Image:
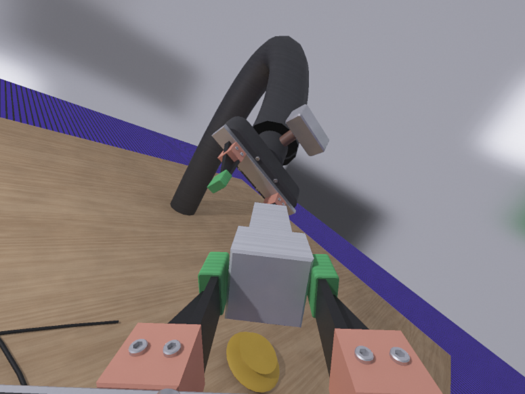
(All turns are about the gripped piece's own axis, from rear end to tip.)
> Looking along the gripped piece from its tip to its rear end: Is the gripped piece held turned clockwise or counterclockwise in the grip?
Counterclockwise
